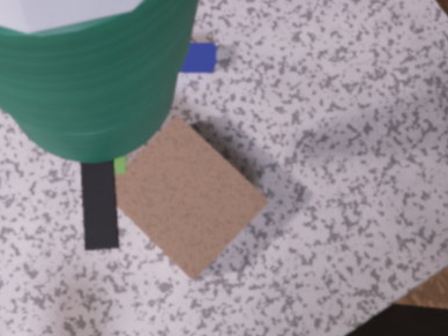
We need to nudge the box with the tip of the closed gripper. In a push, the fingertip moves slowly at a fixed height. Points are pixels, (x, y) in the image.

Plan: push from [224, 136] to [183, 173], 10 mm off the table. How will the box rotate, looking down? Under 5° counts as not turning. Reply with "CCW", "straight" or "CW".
CCW
